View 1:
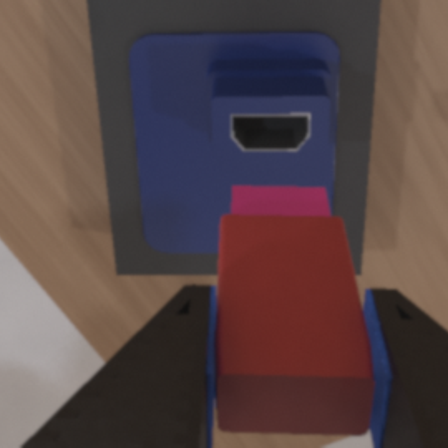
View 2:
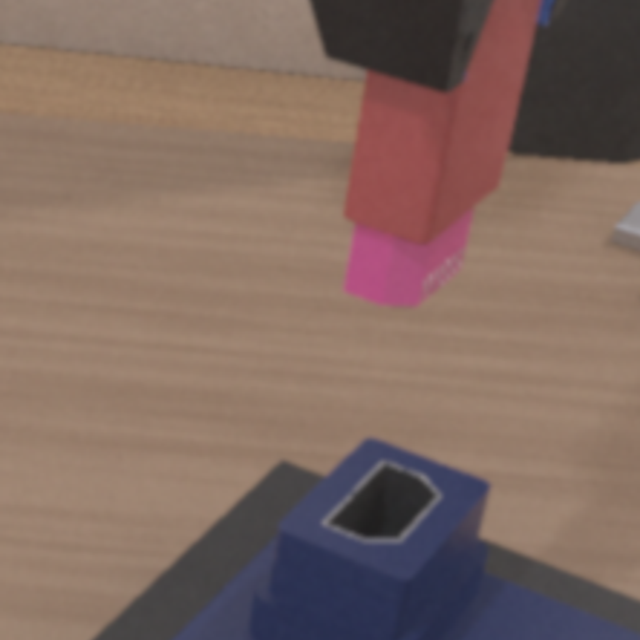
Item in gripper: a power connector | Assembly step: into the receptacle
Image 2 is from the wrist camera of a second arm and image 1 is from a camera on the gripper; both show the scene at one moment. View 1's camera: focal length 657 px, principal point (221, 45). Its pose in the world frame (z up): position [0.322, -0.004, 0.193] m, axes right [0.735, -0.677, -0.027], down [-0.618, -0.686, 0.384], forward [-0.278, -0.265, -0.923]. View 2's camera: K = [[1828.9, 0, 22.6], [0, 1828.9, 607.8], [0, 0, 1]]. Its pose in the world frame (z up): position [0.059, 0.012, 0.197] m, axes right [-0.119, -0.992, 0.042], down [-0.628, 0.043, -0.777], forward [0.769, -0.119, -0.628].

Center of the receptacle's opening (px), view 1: (270, 132)
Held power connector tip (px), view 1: (277, 205)
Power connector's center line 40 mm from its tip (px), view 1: (290, 363)
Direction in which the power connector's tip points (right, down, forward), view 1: [0.03, -0.38, 0.92]
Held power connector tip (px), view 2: (407, 277)
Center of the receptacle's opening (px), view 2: (386, 504)
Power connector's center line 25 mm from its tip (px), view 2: (441, 103)
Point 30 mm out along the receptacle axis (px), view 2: (423, 327)
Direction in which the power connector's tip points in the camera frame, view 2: [-0.04, 0.78, 0.63]
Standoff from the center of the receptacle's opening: 36 mm
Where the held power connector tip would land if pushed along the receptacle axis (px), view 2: (364, 496)
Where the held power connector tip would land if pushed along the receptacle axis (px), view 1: (270, 120)

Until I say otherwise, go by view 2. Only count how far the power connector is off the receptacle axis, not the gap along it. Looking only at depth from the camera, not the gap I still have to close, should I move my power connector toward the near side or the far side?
Toward the near side.
